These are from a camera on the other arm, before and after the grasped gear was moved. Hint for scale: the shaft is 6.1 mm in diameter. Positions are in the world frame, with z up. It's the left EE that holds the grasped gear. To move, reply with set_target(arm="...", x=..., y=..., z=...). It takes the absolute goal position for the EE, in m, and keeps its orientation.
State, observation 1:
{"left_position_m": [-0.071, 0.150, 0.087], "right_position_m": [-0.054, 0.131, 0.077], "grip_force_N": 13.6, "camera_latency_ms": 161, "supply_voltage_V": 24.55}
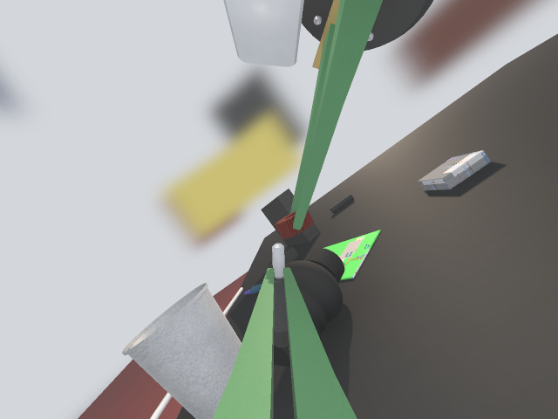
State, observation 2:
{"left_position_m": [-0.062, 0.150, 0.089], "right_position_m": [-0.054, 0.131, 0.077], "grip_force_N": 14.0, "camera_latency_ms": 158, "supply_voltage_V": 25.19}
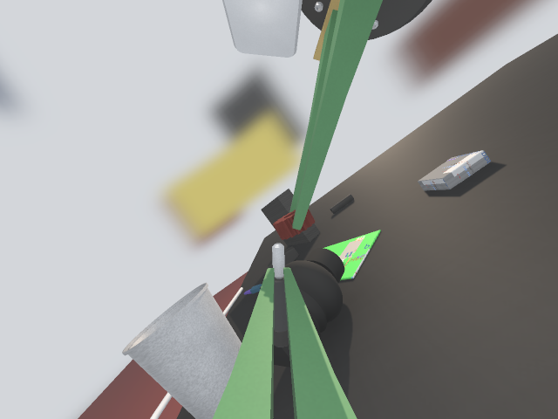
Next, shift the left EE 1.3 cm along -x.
set_target(arm="left", x=-0.075, y=0.150, z=0.089)

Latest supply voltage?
25.19 V
